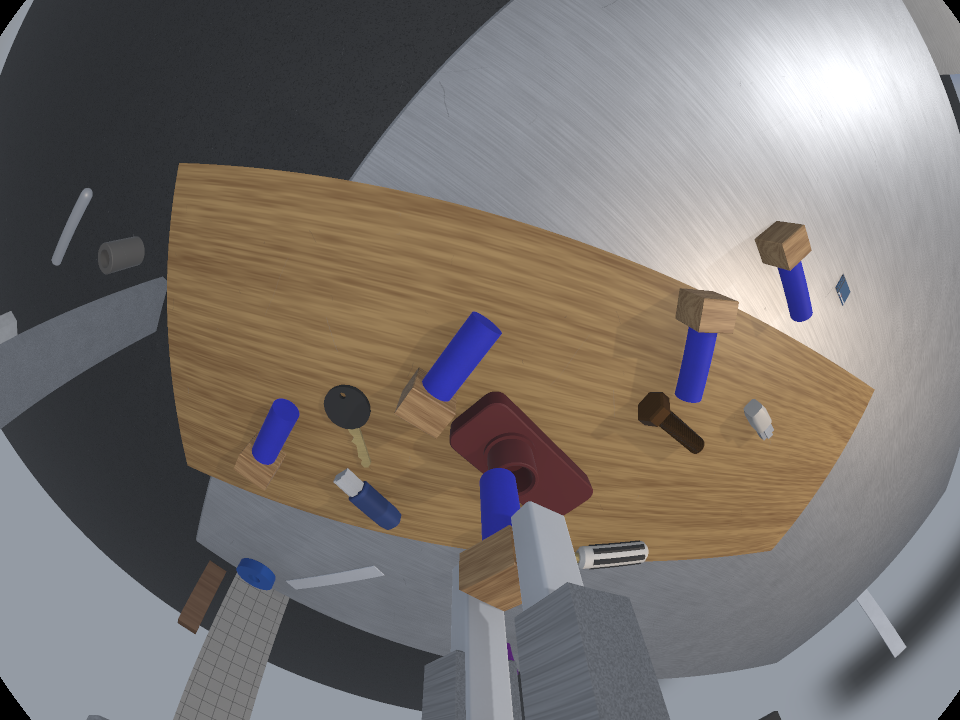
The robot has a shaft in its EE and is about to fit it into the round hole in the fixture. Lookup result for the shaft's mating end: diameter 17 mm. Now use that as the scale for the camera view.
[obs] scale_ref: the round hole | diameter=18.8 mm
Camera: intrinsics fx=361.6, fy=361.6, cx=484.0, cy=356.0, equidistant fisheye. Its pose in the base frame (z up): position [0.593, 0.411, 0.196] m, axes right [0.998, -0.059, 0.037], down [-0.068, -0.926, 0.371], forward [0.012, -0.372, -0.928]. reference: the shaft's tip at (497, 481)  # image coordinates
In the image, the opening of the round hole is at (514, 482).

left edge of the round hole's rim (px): (495, 484)
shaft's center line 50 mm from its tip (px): (506, 568)
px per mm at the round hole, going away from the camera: 1.5
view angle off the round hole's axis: 42 degrees
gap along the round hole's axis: 5.8 mm
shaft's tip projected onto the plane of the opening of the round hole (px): (496, 473)
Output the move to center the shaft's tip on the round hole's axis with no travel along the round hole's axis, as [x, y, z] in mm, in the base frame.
[8.2, -6.3, 0.0]
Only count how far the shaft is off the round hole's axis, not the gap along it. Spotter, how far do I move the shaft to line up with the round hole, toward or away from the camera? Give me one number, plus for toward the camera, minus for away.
-6.9 mm
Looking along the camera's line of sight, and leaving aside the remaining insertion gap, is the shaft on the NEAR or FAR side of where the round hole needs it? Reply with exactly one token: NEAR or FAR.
NEAR
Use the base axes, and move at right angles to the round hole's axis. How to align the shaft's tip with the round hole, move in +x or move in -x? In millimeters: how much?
+x, 8.2 mm
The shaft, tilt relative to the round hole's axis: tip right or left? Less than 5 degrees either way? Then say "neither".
neither
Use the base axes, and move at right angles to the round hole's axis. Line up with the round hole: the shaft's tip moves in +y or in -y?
-y
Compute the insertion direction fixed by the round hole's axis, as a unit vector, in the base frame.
[0.00, 0.00, -1.00]
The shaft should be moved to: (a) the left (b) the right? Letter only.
b
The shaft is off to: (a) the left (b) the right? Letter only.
a
